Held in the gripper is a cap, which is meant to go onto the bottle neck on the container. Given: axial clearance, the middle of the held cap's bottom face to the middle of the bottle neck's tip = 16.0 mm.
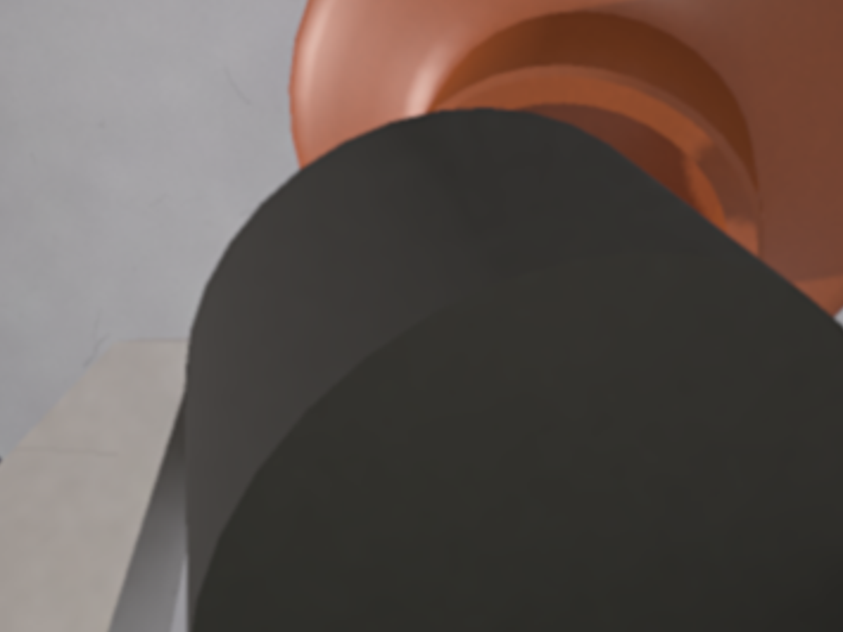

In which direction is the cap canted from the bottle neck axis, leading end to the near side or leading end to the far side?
far side

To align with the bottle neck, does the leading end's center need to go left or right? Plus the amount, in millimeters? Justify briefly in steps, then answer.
Leading end at (457, 354), bottle neck at (567, 247)
Gap along the axis ≈ 16.0 mm
Pushed straight on, it lands at (497, 240)
Its miss has a component of 69.9 px left
Scale that way ≈ 11.43 px/mm
Offset = 69.9 / 11.43 = 6.1 mm
So: 6.1 mm right

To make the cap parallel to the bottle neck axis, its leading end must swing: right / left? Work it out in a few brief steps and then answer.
Leading end at (457, 354)
20 mm back along its center line: (557, 546)
If it were straight, that would be at (377, 589)
The difference has a component of 162.4 px right
At about 18.64 px/mm, that's 162.4 / 18.64 = 8.7 mm
Its back end leans asin(8.7 / 20) = 26° that way, so its leading end points left
So: right
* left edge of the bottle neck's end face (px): (392, 197)
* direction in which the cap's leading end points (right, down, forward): [-0.31, -0.29, 0.91]
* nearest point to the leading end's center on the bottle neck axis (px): (542, 364)
